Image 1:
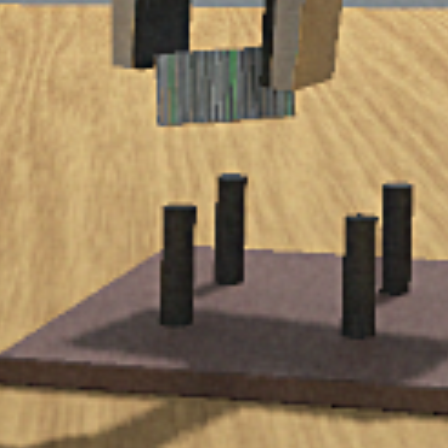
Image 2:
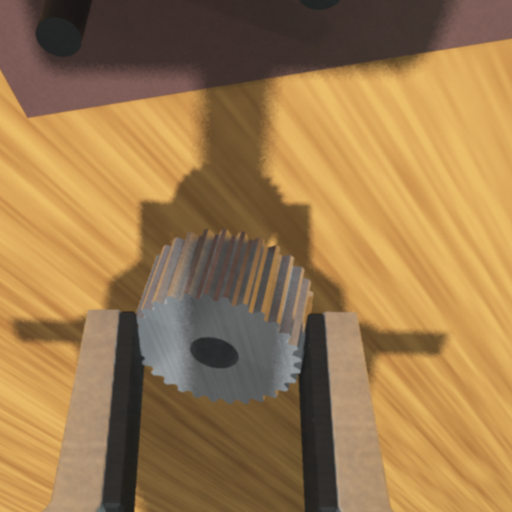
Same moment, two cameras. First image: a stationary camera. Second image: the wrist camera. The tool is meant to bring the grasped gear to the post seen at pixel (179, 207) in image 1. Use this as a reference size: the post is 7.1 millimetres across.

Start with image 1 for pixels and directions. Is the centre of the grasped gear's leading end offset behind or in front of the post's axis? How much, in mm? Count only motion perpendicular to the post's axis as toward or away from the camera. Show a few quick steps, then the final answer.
Image 1: leading end at [227, 121], post at [179, 207]
Image 2: leading end at [231, 288], post at [58, 37]
Let g be the gap along the axis, d the offset away from image 1's camera, and s the offset to the right in image 1
s ≈ 9.0 mm
In image 1 it looks 16.2 mm out along the axis: 0.98 g + 0.19 d = 16.2
In image 2 it looks 36.7 mm across the axis (right is positive): -0.79 d + 0.61 s = 36.7
Solving: g = 24.2 mm, d = -39.5 mm
Final answer: 39.5 mm in front

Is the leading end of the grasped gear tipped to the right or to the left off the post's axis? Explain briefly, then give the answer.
Leading end at [227, 121]
10 mm back along its center line: [224, 70]
If it were straight, that would be at [228, 70]
The difference has a component of 3.9 px to the left
At about 5.19 px/mm, that's 3.9 / 5.19 = 0.8 mm
Its tail end leans asin(0.8 / 10) = 5° that way, so its leading end points to the right
Final answer: right

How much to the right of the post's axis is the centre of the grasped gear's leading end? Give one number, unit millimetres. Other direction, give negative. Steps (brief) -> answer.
Leading end at [227, 121], post at [179, 207]
Gap along the axis ≈ 24.1 mm
Pushed straight on, it lands at [223, 245]
Its miss has a component of 44.9 px to the right
Scale that way ≈ 4.98 px/mm
Offset = 44.9 / 4.98 = 9.0 mm
Final answer: 9.0

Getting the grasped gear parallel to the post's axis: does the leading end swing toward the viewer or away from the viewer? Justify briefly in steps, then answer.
If it were straight, the grasped gear would be seen about 82° from end-on
It's seen about 91° from end-on
Its tail end leans 91 - 82 = 9° away from the viewer, so its leading end points toward the viewer
Final answer: away
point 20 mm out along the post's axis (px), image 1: [182, 113]
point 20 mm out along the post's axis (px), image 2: [33, 129]
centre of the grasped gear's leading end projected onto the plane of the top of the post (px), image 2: [238, 180]

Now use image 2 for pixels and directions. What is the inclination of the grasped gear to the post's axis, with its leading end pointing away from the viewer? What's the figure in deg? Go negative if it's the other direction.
4

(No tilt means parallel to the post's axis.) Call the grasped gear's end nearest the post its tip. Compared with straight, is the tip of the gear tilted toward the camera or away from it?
The tip is tilted 4° away from the camera.
